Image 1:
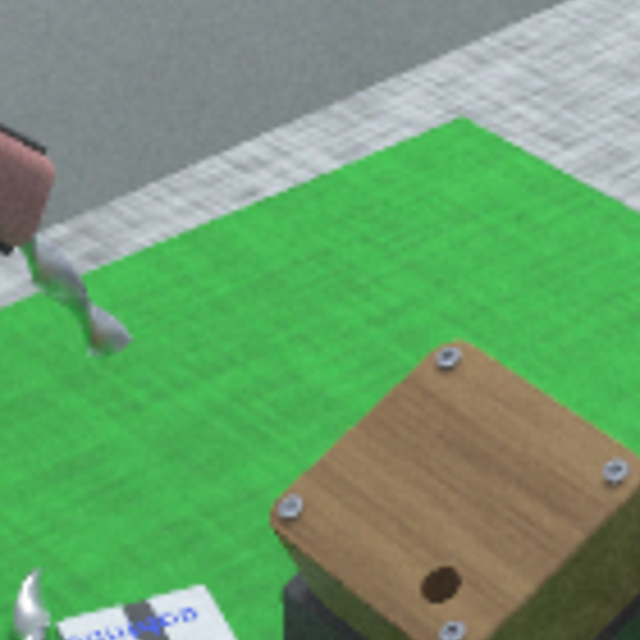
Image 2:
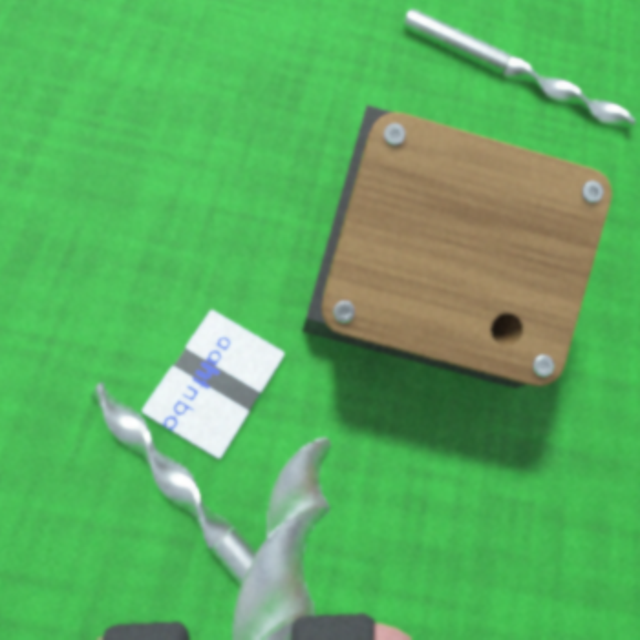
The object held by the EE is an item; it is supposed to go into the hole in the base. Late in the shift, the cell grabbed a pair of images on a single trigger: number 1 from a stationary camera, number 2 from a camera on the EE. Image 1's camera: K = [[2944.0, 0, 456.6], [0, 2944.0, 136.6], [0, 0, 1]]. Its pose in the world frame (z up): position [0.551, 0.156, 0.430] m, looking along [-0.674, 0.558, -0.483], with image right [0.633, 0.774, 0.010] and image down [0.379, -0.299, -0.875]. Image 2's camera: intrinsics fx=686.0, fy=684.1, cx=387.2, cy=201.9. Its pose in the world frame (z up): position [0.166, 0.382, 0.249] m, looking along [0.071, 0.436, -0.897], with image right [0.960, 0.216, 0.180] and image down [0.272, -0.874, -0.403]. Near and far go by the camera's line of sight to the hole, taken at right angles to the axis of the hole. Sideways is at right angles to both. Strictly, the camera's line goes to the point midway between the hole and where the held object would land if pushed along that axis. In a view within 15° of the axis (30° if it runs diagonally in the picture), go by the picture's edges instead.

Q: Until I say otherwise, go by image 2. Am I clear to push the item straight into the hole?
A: No. Tilt the item's back end 3 deg right and 3 deg up in the image, pivoting on its leading end. Move the item 44.0 mm right and 5.6 mm up in the image. Then slide it straight in.
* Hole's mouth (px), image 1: (440, 584)
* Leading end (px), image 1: (112, 347)
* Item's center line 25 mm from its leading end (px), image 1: (43, 263)
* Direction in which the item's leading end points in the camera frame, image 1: [0.40, 0.63, 0.66]
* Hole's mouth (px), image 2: (506, 329)
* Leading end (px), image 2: (310, 458)
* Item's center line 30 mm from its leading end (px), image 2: (280, 588)
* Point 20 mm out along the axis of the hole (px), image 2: (530, 348)
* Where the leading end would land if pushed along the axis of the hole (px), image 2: (322, 355)
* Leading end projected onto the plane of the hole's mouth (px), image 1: (243, 545)

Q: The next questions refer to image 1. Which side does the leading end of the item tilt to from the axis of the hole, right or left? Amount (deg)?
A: Right, 4 deg

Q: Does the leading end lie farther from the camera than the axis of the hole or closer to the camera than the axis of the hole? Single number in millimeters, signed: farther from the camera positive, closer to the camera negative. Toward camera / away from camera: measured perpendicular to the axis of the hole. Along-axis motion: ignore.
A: 34.9

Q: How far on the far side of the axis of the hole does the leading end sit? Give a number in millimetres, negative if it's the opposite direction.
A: 34.9
